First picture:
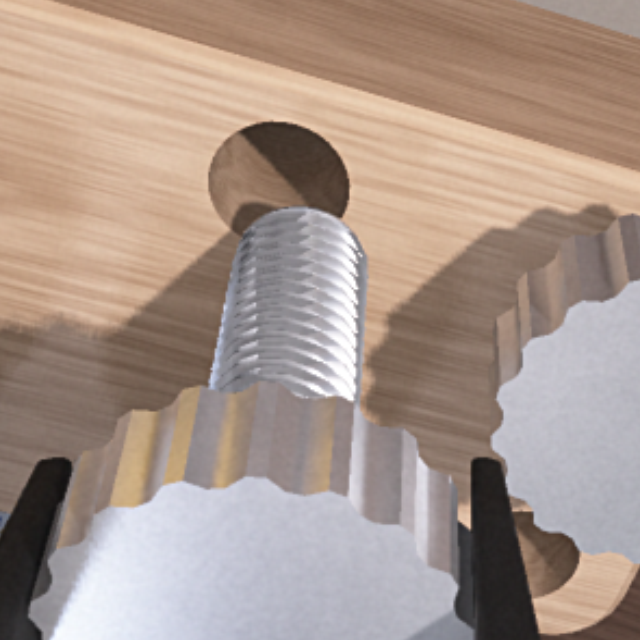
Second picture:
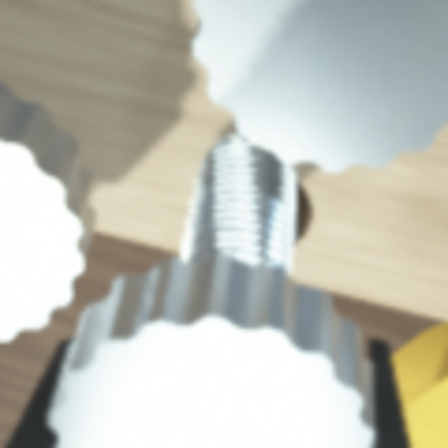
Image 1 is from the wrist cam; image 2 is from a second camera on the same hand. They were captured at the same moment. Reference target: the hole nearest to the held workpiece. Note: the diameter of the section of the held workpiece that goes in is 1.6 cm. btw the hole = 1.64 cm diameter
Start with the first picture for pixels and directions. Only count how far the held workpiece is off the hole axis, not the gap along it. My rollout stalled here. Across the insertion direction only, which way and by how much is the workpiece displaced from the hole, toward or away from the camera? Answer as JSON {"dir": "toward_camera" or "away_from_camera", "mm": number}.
{"dir": "away_from_camera", "mm": 8}
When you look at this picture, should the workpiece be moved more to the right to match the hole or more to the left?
left
